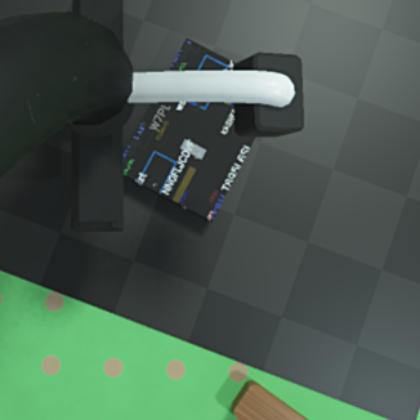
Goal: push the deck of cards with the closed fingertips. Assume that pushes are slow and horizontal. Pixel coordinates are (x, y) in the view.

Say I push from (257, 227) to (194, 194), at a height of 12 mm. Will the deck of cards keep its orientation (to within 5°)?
No.

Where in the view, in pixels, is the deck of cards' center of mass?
(198, 130)
